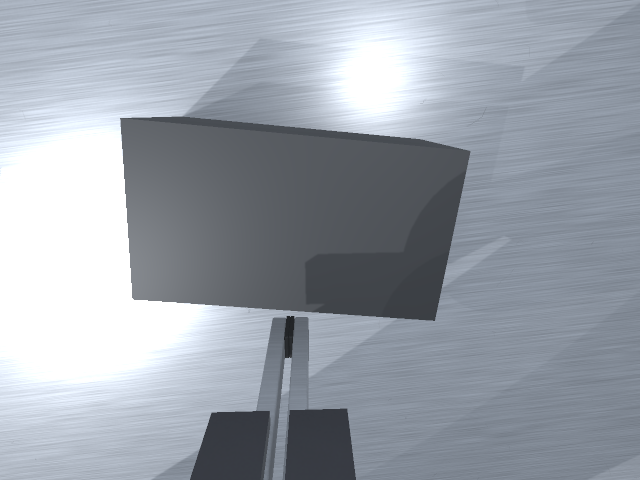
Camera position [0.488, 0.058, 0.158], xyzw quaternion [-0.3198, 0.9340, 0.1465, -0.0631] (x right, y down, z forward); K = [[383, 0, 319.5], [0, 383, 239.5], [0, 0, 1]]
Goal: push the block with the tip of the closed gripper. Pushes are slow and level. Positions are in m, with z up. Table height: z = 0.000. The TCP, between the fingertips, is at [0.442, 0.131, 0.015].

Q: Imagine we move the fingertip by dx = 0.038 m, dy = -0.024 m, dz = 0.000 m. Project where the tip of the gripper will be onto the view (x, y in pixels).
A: [249, 230]

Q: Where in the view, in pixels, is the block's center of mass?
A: [295, 208]

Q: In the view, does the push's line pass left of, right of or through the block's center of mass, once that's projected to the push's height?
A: Left of it

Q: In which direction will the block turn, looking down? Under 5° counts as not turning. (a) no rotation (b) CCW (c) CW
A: c

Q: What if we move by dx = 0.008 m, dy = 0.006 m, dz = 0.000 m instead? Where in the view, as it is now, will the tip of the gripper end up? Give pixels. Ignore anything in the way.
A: [265, 325]

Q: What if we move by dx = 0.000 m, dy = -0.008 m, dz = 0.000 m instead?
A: [302, 311]

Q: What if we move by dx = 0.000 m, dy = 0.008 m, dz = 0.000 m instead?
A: [279, 338]

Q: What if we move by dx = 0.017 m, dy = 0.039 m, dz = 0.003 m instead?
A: [204, 371]

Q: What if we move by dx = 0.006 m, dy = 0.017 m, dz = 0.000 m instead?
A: [255, 346]

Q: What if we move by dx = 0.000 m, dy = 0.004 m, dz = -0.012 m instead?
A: [286, 318]
